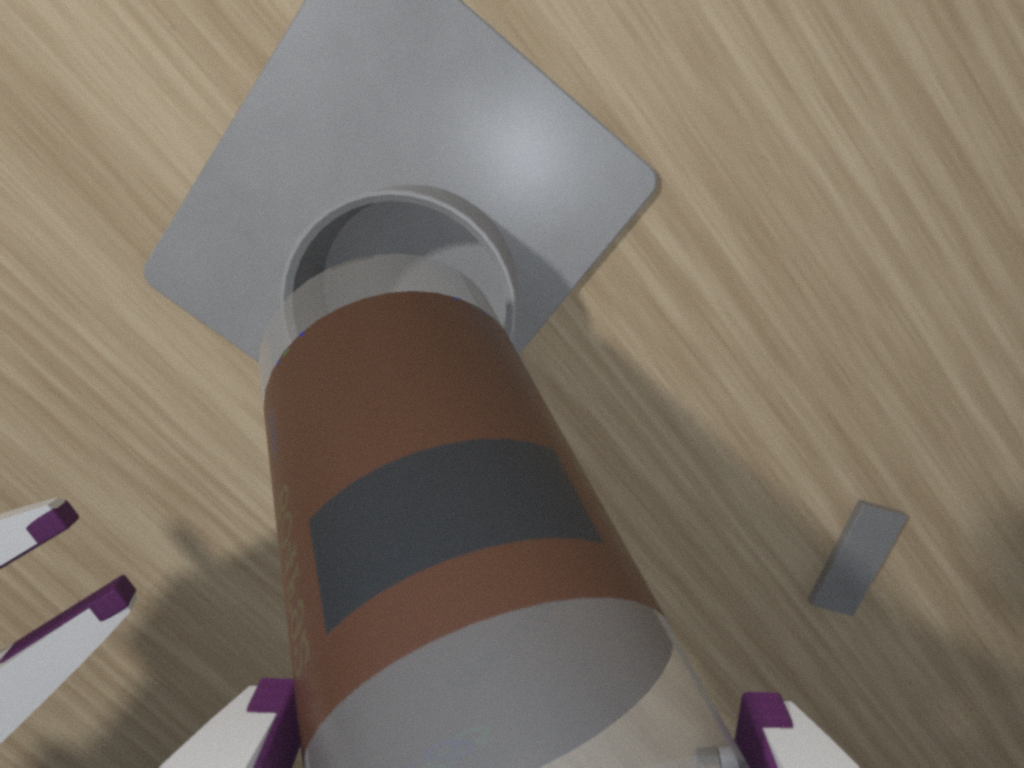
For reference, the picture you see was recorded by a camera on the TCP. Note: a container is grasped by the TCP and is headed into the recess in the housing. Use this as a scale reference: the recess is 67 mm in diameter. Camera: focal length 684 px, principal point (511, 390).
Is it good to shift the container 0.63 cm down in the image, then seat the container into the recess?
Not yet. That move goes the wrong way. Tilt the container's rear end 20.4° left and 21.7° up in the image, pivoting on its leading end. Shift the container 0.63 cm up in the image. Then push it straight in.
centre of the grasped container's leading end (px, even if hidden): (383, 355)
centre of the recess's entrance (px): (397, 313)
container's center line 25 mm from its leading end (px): (403, 414)
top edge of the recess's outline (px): (391, 201)
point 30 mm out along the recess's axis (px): (377, 337)
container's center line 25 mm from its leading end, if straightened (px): (363, 384)
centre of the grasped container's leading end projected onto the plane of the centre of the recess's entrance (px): (400, 333)
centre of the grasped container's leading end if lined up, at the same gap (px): (381, 333)
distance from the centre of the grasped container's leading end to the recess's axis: 0.63 cm
